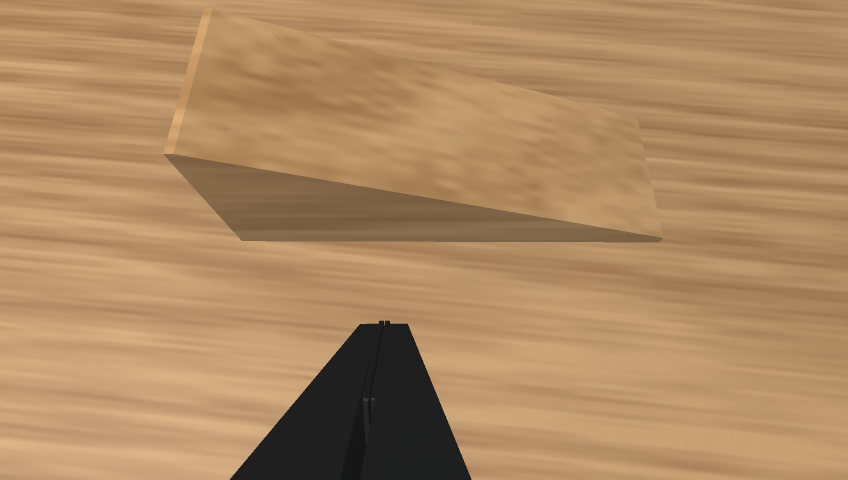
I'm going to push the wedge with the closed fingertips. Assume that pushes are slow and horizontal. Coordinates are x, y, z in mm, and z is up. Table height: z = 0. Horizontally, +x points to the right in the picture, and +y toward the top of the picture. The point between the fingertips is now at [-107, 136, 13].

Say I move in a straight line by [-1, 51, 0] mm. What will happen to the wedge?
It slides along with almost no turn.

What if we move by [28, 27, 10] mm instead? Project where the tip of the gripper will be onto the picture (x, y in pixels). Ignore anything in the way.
[508, 224]
